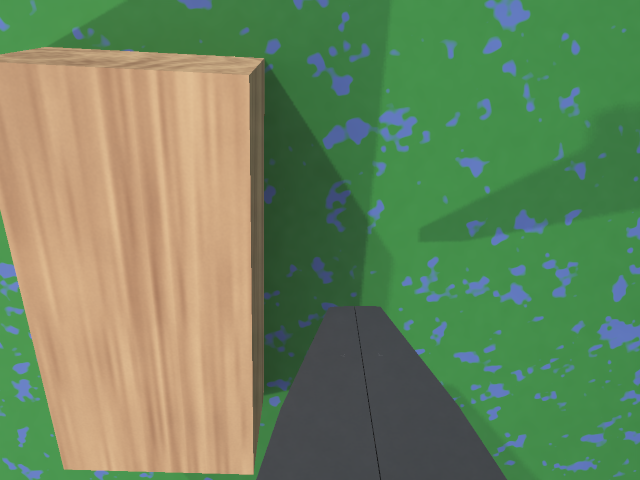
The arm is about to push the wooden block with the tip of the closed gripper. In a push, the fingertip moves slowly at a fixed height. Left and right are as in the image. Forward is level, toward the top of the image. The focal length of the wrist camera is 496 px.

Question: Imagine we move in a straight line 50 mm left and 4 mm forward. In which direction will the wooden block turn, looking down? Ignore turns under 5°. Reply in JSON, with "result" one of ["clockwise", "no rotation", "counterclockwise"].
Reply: {"result": "no rotation"}
